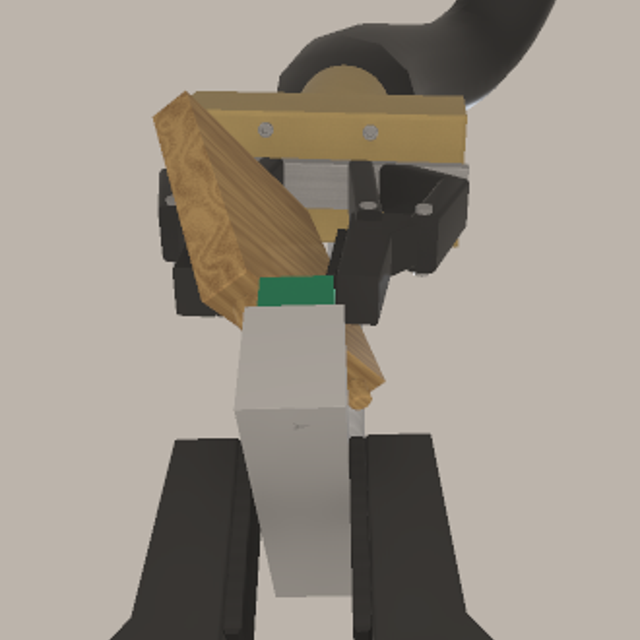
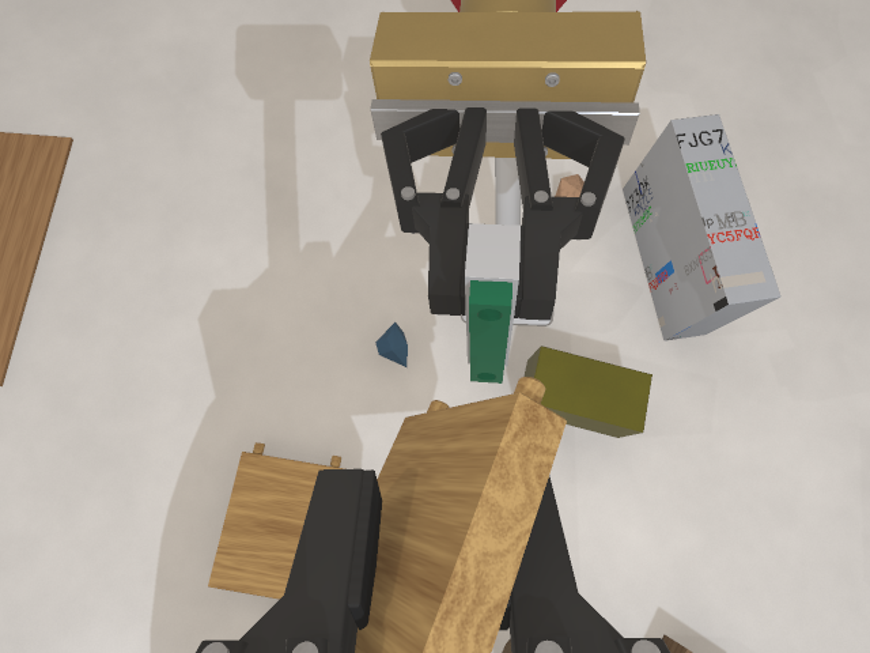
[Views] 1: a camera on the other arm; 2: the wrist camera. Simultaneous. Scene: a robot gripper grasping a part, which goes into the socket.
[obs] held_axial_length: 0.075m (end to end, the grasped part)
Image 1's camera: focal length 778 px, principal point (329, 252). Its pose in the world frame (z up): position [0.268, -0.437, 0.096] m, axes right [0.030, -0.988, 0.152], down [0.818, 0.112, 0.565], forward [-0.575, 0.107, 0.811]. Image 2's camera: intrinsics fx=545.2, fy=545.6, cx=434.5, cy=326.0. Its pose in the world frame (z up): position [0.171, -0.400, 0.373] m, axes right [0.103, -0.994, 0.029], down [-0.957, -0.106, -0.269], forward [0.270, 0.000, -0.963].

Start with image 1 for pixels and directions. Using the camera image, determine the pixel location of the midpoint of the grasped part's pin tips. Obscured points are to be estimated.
(312, 367)

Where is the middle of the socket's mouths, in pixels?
(307, 386)

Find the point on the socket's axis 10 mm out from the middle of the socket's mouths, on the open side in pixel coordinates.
(308, 340)

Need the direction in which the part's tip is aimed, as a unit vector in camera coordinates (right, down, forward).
[0.30, 0.66, -0.69]

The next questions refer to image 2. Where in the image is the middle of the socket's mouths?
(487, 349)

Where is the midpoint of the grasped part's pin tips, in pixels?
(480, 394)

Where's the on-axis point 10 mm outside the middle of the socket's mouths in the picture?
(486, 381)

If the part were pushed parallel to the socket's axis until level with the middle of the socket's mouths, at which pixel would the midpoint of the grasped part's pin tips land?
(485, 307)

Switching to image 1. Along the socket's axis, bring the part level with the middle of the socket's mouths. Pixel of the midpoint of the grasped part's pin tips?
(310, 464)

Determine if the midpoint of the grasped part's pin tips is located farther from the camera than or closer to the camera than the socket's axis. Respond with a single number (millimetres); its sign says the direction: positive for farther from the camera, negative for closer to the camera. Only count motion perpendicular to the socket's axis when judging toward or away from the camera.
25

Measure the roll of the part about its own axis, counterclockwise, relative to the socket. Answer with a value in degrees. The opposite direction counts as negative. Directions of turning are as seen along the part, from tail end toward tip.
-31

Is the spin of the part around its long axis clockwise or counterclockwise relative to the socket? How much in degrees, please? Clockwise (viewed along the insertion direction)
31° clockwise

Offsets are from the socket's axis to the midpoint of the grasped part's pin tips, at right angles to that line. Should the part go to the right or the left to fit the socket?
It should go to the left.

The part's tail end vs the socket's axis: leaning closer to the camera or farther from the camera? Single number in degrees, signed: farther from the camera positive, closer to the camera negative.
1

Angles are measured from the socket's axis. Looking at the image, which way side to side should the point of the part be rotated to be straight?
Left

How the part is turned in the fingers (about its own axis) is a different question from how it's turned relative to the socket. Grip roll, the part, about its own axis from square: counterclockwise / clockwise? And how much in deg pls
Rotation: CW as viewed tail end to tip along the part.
31° clockwise

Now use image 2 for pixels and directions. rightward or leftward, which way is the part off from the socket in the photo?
leftward
